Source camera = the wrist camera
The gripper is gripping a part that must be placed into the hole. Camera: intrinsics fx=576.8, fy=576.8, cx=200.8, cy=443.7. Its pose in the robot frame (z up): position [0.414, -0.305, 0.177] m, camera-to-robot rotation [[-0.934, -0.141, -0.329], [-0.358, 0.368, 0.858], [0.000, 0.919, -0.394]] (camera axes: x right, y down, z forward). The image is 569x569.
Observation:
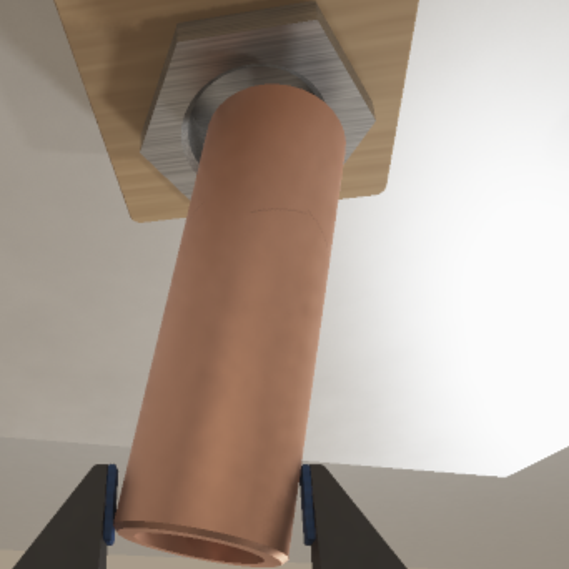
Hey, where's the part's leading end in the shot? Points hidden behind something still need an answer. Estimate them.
x=274, y=147

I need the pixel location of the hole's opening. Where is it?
x=254, y=137

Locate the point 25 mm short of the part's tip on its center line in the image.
x=259, y=226

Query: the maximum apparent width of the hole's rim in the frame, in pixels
136 px

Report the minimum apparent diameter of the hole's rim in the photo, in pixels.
117 px

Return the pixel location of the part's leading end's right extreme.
x=345, y=149

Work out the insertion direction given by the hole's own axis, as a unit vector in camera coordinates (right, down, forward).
[0.00, -0.92, 0.39]

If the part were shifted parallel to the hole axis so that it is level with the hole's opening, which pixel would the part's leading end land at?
x=273, y=124

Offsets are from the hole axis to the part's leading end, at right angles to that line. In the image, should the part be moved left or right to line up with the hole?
Left

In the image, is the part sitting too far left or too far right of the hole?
Right

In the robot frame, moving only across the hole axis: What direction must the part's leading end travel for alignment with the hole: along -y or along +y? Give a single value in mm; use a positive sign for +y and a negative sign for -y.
+5

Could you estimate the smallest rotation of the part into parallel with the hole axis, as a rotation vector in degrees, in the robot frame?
[8, -8, 0]

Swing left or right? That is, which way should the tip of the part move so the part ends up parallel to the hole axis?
left

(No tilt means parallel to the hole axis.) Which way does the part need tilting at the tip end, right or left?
Left

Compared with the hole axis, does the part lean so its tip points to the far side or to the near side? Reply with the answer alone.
near side

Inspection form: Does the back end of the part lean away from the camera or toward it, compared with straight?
The back end leans 3° away from the camera.

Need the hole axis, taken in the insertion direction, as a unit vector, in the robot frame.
[0.00, 0.00, -1.00]

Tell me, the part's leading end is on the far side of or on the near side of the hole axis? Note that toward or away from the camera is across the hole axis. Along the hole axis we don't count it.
near side

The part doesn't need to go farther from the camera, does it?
Yes, it does.

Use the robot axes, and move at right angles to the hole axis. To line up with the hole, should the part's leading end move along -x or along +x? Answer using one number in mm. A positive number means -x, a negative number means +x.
-3
